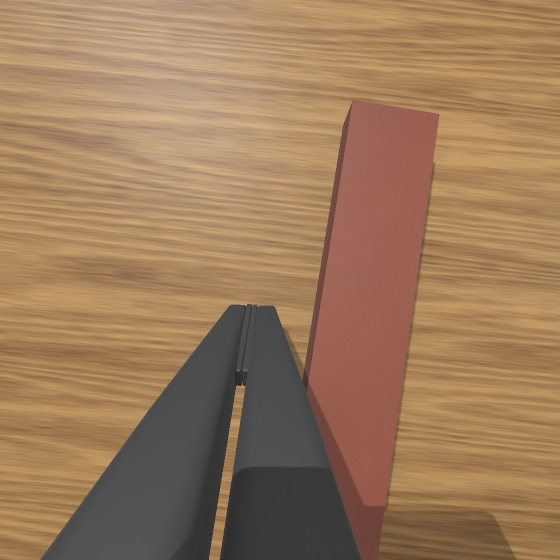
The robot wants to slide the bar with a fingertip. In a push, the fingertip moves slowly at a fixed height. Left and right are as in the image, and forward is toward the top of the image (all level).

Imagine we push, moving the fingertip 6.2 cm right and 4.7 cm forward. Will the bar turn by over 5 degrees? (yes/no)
yes

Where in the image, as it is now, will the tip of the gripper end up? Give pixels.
[416, 186]

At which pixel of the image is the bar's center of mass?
[357, 323]
